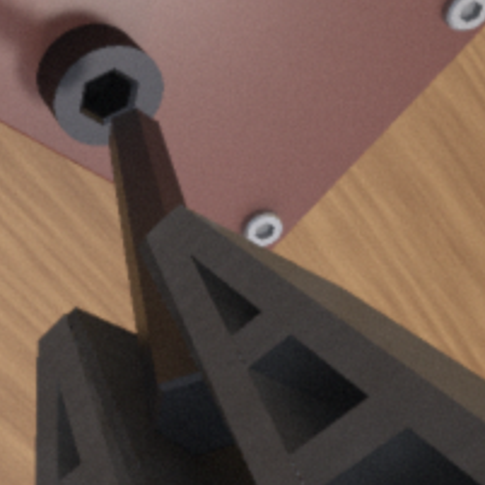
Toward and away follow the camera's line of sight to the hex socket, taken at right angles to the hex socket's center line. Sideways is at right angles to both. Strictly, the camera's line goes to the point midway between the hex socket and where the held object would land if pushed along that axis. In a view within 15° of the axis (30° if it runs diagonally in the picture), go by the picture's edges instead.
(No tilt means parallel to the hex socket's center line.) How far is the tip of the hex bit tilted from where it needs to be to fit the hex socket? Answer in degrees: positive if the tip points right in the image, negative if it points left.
+6.5°
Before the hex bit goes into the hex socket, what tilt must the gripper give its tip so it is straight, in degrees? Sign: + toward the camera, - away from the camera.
+20.3°
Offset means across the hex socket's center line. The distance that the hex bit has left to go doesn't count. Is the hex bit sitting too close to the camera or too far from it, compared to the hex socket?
Too close
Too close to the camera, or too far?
Too close.
